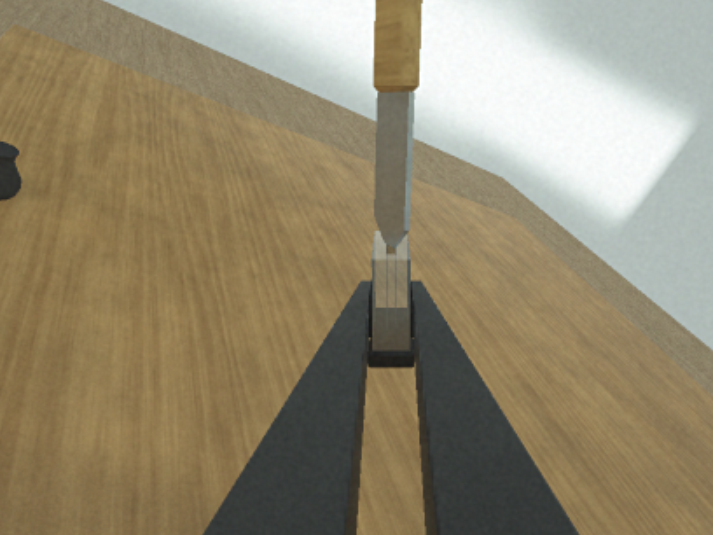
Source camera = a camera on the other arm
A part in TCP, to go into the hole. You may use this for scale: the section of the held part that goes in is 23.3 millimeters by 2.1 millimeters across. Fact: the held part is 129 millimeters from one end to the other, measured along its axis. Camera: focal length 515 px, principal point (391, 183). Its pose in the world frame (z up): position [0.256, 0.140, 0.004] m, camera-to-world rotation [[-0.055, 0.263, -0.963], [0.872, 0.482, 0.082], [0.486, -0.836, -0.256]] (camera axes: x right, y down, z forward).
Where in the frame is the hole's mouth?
(391, 243)
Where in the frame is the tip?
(390, 245)
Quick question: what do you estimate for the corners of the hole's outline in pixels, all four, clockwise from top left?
(386, 234), (395, 234), (395, 254), (386, 254)
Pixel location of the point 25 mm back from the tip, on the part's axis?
(392, 173)
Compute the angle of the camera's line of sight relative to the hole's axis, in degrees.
72
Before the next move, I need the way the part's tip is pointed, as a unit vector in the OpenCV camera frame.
[-0.03, 0.99, 0.16]
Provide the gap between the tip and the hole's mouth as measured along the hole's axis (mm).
1.3
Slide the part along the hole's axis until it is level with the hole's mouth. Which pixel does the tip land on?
(390, 248)
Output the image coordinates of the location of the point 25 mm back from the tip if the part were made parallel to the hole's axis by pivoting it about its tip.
(390, 174)
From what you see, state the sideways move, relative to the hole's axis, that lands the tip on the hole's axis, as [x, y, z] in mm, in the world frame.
[-5.9, 0.2, -0.4]
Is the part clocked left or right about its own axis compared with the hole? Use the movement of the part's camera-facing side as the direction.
Right
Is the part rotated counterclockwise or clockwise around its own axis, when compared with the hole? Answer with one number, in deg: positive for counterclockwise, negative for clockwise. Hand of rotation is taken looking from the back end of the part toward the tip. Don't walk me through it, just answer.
+27
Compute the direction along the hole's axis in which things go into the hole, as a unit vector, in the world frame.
[0.08, 0.49, -0.87]
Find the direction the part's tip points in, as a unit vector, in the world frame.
[0.11, 0.46, -0.88]
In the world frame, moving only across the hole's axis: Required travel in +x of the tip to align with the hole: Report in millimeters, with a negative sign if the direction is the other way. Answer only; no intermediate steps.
-5.9
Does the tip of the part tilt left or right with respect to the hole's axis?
Left
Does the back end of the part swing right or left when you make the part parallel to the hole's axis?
Left
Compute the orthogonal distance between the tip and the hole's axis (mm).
5.9
